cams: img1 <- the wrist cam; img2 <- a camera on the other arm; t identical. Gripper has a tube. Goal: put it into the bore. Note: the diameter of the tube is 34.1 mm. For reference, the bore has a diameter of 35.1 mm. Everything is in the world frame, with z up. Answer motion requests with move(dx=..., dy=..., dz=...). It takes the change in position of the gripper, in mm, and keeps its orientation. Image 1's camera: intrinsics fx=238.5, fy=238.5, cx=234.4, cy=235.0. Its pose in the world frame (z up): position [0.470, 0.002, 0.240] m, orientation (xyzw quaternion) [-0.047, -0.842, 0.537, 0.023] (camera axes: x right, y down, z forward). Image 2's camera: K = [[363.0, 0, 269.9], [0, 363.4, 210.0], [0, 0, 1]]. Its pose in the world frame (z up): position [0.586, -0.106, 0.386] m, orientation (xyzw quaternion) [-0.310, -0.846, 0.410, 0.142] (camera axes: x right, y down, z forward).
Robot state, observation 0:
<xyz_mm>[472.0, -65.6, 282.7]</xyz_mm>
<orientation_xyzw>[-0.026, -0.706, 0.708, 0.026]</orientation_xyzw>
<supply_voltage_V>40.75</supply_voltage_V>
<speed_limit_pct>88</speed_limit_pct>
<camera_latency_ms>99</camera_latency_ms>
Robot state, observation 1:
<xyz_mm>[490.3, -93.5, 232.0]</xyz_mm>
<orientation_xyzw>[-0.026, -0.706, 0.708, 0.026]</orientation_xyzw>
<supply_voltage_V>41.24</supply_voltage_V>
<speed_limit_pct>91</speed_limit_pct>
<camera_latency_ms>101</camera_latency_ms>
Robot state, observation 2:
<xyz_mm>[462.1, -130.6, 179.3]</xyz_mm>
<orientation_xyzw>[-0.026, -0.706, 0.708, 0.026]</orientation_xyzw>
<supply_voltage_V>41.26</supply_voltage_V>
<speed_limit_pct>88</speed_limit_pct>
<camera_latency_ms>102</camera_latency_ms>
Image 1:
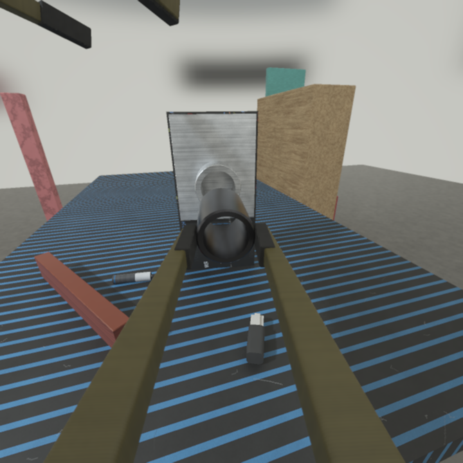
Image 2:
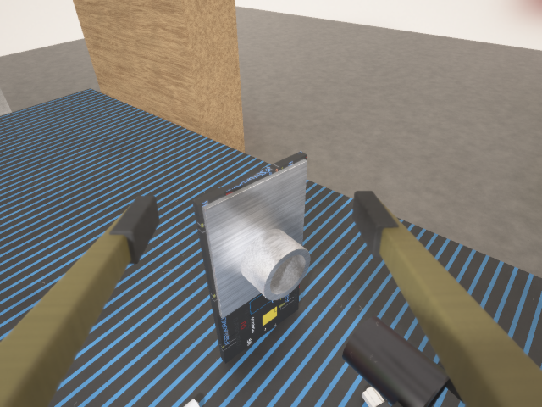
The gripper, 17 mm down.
move(dx=0.0, dy=0.0, dz=-17.0)
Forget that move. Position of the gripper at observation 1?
[490.3, -93.5, 232.0]
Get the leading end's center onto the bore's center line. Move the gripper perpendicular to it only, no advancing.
move(dx=-0.3, dy=0.0, dz=0.1)
